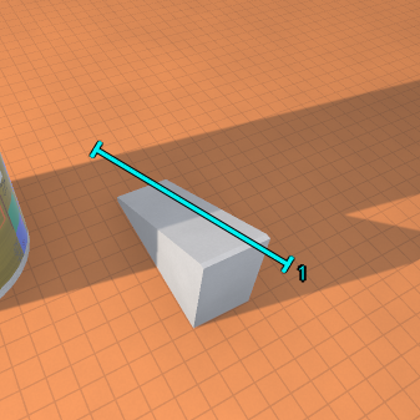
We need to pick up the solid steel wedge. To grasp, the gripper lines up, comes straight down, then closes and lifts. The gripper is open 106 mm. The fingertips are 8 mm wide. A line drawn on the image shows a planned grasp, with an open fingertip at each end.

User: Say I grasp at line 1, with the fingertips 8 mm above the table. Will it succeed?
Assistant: No.
